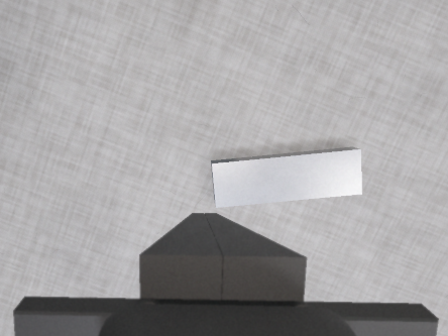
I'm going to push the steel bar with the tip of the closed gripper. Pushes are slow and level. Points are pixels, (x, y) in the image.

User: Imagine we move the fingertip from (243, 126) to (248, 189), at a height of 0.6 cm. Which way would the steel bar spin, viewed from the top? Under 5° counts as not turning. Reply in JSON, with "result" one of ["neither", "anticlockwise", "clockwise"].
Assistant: {"result": "anticlockwise"}
